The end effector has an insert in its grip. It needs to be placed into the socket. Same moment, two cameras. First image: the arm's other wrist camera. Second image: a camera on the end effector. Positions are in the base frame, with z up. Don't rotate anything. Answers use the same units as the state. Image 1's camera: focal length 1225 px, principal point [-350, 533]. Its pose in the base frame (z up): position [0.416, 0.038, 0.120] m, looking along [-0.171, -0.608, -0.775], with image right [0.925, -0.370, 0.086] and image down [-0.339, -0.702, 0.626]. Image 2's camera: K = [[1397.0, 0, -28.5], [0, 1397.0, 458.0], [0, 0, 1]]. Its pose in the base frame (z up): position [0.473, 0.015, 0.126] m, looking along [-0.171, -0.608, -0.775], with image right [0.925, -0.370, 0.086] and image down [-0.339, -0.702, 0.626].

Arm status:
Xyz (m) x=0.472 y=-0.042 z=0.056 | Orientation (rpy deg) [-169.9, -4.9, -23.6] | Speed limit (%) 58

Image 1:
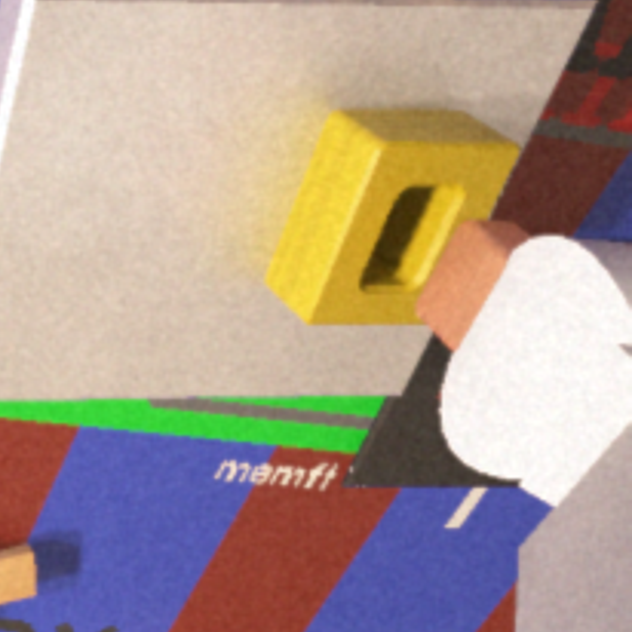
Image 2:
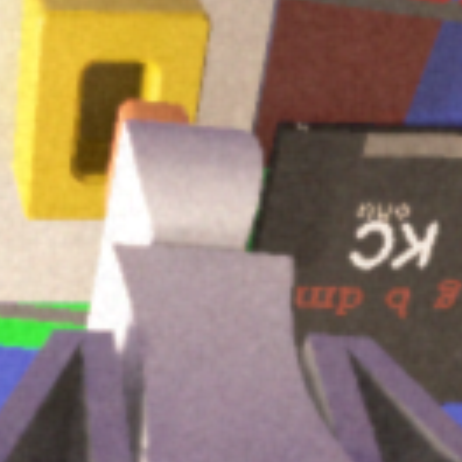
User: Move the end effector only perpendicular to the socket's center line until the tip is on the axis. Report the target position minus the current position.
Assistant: x=-0.001 y=0.001 z=0.000
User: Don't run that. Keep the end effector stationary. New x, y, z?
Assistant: x=0.472 y=-0.042 z=0.056
